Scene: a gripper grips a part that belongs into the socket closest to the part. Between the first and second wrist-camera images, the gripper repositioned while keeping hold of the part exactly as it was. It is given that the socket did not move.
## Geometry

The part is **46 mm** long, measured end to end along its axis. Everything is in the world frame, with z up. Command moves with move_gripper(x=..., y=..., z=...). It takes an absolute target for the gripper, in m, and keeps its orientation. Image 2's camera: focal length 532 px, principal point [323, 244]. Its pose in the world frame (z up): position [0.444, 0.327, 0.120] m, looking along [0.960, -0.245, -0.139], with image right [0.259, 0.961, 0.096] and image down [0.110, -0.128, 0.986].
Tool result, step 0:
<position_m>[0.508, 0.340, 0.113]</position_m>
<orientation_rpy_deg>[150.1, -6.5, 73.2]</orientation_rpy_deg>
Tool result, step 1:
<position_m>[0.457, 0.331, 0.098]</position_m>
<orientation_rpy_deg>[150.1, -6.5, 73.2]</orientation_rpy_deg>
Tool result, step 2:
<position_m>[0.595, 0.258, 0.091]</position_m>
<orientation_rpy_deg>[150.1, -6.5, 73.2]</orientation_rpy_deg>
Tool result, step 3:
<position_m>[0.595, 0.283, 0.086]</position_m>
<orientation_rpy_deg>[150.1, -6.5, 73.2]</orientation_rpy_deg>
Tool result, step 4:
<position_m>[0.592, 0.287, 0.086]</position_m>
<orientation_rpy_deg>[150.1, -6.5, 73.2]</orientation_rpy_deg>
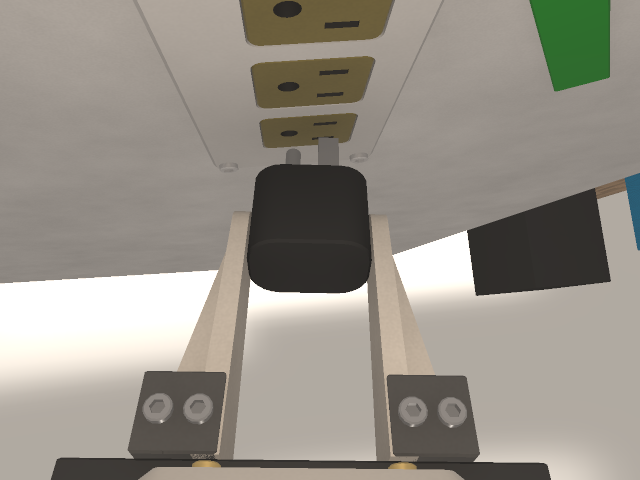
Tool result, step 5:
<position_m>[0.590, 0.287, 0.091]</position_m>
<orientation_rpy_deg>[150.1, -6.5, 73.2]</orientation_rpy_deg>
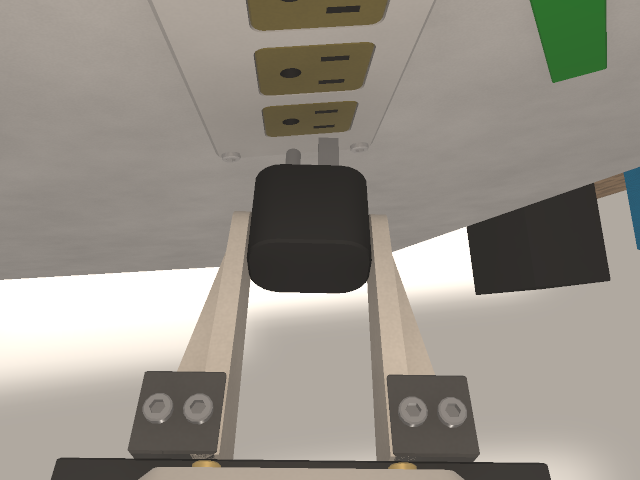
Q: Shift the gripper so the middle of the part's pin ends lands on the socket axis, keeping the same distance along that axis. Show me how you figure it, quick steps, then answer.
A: Now at [0.590, 0.287, 0.091]
Move by [-0.003, 0.001, 0.000]
x: 0.590 - 0.003 = 0.587
y: 0.287 + 0.001 = 0.288
z: 0.091 + 0.000 = 0.091
Final answer: move_gripper(x=0.587, y=0.288, z=0.091)
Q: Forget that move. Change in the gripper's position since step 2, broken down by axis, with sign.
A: [-0.005, 0.029, 0.000]
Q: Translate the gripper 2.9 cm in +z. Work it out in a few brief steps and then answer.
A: Now at [0.590, 0.287, 0.091]
Move by [0.000, 0.000, 0.029]
x: 0.590 + 0.000 = 0.590
y: 0.287 + 0.000 = 0.287
z: 0.091 + 0.029 = 0.120
Final answer: move_gripper(x=0.590, y=0.287, z=0.120)
